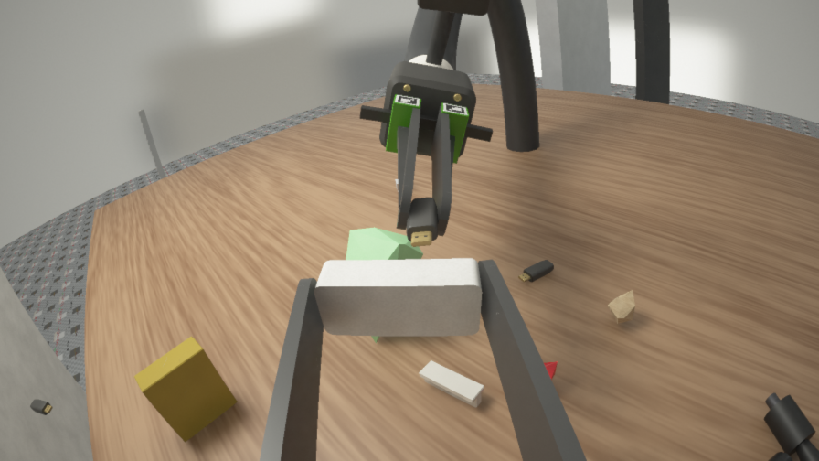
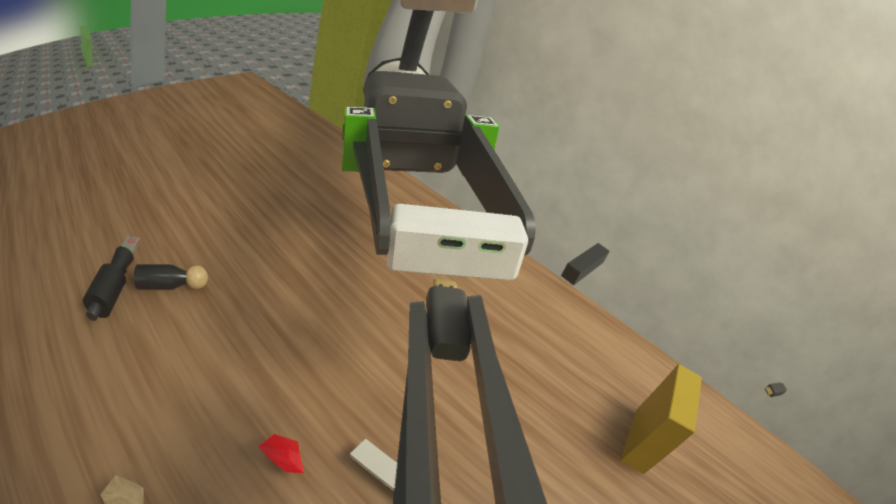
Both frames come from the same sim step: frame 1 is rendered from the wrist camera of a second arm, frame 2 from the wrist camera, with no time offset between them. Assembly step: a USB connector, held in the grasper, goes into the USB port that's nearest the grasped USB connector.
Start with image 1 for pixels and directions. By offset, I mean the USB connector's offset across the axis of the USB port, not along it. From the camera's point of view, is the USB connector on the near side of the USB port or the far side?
The far side.
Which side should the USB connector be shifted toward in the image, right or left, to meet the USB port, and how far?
Left, 3.7 mm
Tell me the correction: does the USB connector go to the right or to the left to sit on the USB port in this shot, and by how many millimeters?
To the left, 3.7 millimeters
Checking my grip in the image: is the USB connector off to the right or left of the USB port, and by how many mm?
Right, 3.7 mm
